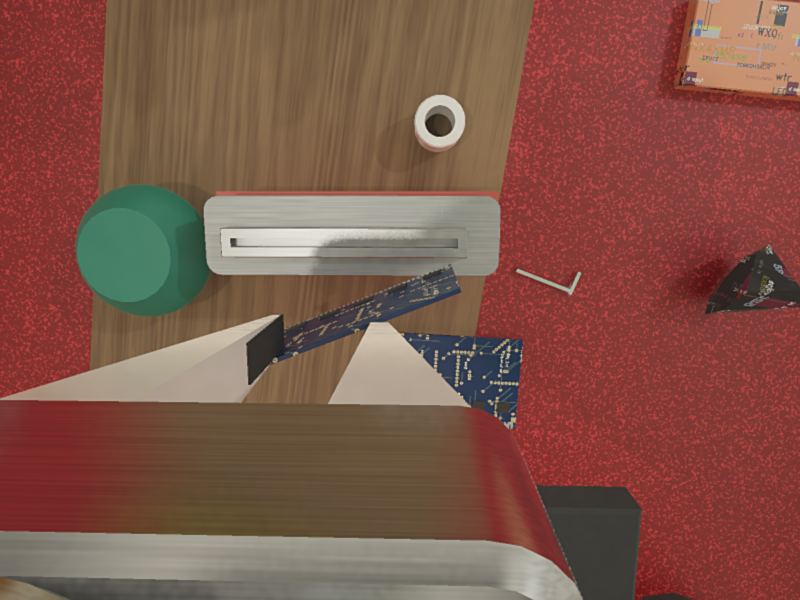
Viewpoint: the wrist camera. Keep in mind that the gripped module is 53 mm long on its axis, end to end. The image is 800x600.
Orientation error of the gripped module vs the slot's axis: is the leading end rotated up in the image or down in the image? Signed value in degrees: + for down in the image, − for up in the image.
-1
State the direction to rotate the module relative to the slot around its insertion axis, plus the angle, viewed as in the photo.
clockwise, 22°
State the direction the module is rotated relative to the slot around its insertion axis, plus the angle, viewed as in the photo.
counterclockwise, 22°
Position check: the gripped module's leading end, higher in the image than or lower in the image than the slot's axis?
lower
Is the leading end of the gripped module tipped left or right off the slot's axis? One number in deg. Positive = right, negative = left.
1
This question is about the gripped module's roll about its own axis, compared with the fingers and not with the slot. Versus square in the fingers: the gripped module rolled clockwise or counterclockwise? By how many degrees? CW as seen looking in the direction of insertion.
22° counterclockwise
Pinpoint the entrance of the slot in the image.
(343, 243)
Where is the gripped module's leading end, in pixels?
(348, 305)
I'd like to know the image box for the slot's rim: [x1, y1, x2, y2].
[230, 237, 457, 248]
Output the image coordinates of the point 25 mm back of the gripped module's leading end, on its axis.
(339, 319)
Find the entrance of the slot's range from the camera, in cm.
22.1 cm
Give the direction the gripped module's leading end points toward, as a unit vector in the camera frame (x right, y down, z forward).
[0.04, -0.20, 0.98]
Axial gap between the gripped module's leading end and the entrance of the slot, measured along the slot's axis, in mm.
Hard to tell when looking along the axis: probably 0 to 14 mm. A look from the side would settle it.
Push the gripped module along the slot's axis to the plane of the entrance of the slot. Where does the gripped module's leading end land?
(348, 305)
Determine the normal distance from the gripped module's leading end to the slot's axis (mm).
25
